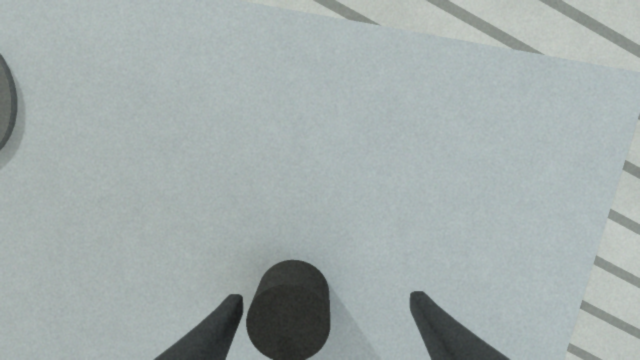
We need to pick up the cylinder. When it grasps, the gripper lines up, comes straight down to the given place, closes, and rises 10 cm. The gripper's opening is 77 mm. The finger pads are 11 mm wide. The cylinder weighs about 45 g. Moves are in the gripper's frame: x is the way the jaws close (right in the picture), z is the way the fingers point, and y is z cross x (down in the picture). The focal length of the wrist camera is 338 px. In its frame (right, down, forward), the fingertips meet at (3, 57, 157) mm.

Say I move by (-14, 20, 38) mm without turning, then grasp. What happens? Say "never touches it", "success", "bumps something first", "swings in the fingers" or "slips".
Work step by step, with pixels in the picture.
Open fingertips: (235, 303) and (368, 301)
Their height above the table: 12 mm
Way in: clear.
The fingers overlap it by 21 mm from their tips.
Width at the pads: 43 mm
Once gripped, the pads press on it head-on.
Weight: about 45 g
Center of mass: (291, 307), 1 mm horizontally from the middle of where it's gripped
The pads can hold that.
Answer: success

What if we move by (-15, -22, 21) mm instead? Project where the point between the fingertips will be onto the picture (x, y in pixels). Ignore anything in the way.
(296, 242)
